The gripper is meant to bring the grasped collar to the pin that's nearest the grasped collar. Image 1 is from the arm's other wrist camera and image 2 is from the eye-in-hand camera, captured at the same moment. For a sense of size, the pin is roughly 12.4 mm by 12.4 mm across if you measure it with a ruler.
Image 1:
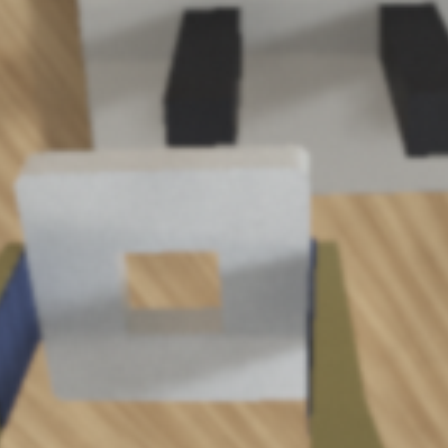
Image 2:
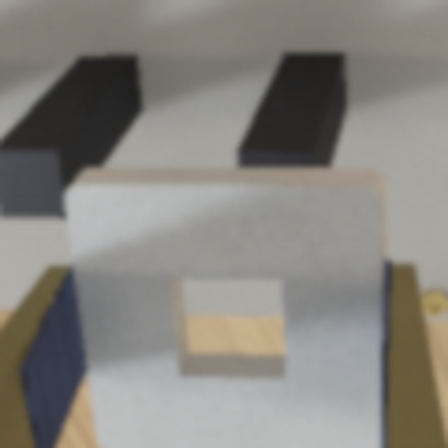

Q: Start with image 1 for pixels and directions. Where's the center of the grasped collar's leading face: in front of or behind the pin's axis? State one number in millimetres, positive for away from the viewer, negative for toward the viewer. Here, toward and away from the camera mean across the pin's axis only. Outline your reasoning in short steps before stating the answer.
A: Image 1: leading end at [174, 268], pin at [199, 131]
Image 2: leading end at [237, 306], pin at [276, 187]
Let g be the gap along the axis, d the offset away from image 1's camera, and s the offset to the right in image 1
s ≈ -1.0 mm
In image 1 it looks 19.6 mm out along the axis: 0.41 g + 0.91 d + 0.01 s = 19.6
In image 2 it looks 16.1 mm out along the axis: 0.43 g - 0.89 d + 0.17 s = 16.1
Solving: g = 42.7 mm, d = 2.3 mm
So: 2.3
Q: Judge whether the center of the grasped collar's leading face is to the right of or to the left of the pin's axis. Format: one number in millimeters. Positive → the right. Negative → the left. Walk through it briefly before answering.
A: Leading end at [174, 268], pin at [199, 131]
Gap along the axis ≈ 42.7 mm
Pushed straight on, it lands at [192, 142]
Its miss has a component of 5.8 px to the left
Scale that way ≈ 5.68 px/mm
Offset = 5.8 / 5.68 = 1.0 mm
So: -1.0
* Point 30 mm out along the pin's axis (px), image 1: [189, 212]
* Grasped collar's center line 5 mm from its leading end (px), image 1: [171, 288]
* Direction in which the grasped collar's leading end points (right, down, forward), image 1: [0.02, -0.53, 0.85]
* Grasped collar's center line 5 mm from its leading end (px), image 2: [230, 324]
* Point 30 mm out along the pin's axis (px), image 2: [244, 274]
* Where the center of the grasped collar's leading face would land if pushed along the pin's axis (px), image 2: [284, 176]
